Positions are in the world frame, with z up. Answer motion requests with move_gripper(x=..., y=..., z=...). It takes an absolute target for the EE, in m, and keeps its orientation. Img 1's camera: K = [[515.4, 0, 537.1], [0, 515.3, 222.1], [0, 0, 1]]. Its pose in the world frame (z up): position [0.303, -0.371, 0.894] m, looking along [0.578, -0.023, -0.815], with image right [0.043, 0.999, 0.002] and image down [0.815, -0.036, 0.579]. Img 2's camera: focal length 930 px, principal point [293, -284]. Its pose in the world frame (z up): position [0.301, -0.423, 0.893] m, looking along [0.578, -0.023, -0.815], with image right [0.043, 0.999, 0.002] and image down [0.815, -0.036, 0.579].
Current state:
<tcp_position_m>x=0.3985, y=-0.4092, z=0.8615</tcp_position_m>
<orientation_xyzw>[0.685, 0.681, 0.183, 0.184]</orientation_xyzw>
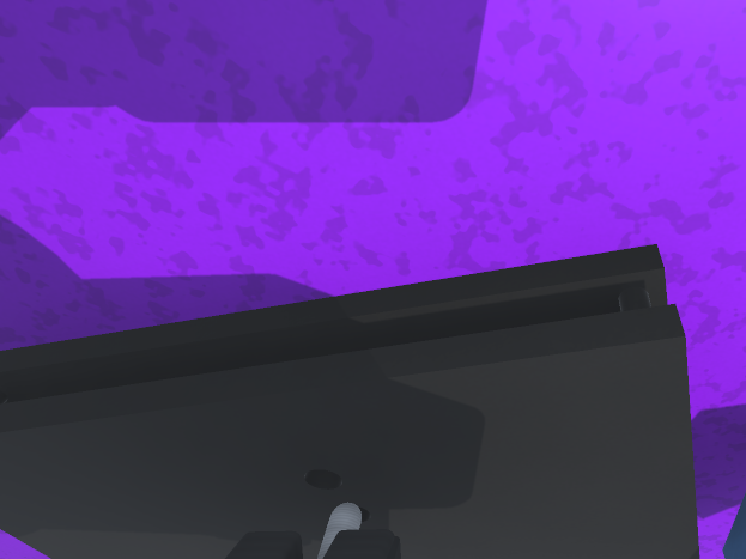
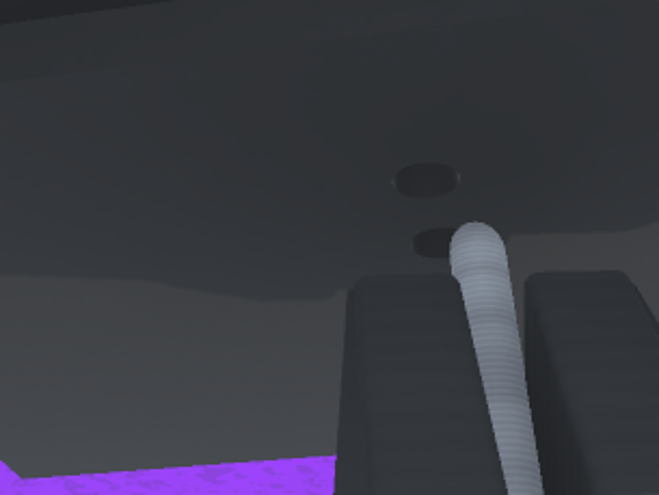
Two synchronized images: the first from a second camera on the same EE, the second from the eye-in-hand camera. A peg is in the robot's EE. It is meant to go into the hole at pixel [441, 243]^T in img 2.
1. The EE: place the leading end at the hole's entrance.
move_gripper(x=0.4075, y=-0.4116, z=0.8590)
